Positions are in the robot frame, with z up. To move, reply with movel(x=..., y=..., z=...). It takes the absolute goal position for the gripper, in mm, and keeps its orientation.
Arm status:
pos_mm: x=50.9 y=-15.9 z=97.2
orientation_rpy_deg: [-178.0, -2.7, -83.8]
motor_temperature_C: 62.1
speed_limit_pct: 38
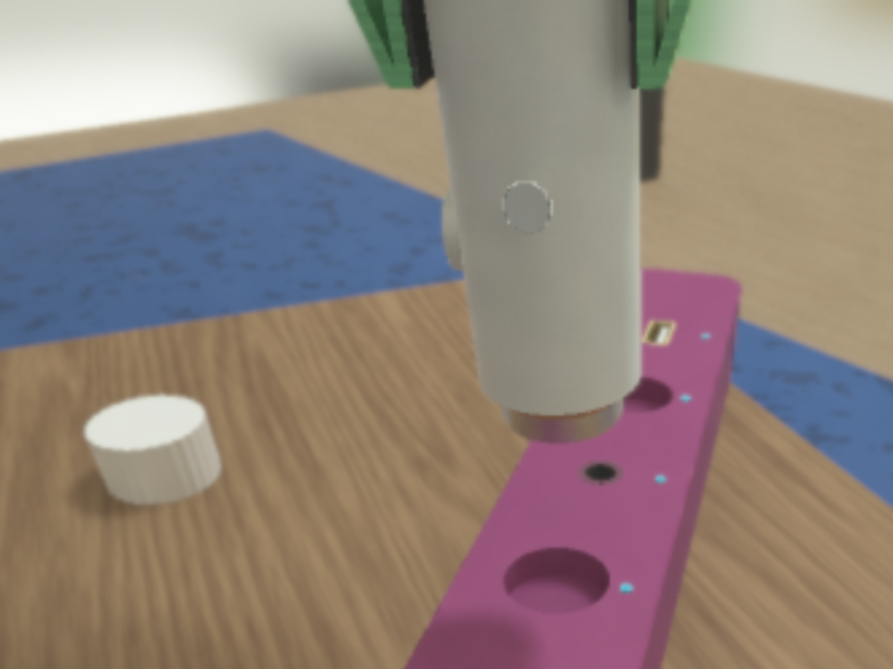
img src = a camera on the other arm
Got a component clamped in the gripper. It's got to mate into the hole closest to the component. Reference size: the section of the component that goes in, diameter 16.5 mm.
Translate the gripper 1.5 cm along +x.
movel(x=65.9, y=-15.9, z=97.2)
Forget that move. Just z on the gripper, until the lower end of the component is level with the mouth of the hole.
movel(x=50.9, y=-15.9, z=66.9)
